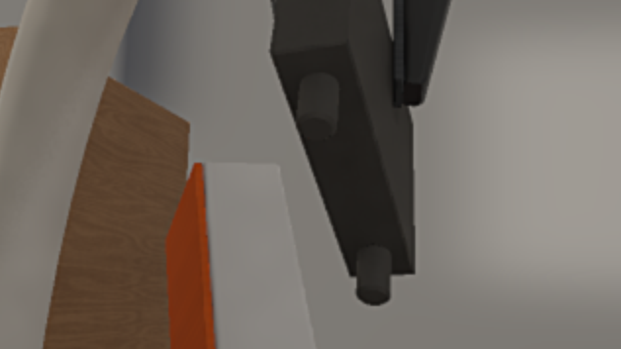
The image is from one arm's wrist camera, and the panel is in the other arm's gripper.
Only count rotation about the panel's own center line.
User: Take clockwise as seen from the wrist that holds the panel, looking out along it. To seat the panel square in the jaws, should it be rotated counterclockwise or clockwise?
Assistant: Counterclockwise
